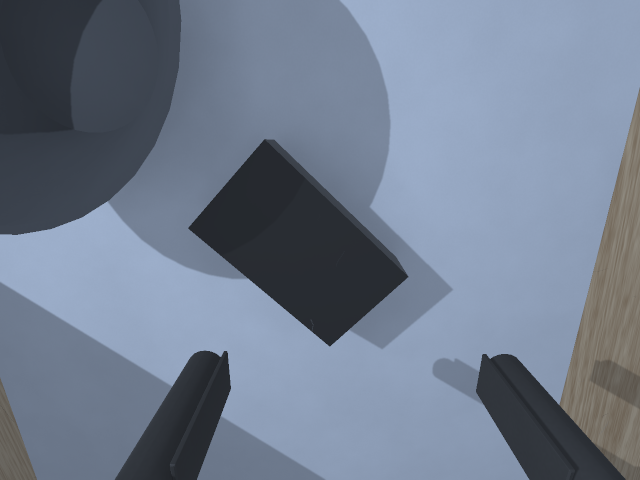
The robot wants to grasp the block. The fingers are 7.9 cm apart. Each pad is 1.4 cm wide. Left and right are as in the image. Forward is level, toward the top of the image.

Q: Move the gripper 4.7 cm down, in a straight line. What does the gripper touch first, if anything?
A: Nothing

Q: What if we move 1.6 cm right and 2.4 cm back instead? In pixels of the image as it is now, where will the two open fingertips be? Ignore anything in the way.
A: [282, 430] and [516, 433]

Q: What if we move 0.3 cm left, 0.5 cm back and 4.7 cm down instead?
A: [252, 309] and [424, 310]

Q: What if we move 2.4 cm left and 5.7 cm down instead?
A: [212, 291] and [375, 292]

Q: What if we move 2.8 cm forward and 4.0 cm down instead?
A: [251, 247] and [443, 249]

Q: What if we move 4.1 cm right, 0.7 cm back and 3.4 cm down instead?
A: [349, 330] and [536, 332]

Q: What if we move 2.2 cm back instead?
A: [234, 425] and [469, 428]

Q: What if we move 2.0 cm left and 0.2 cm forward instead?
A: [167, 365] and [416, 367]
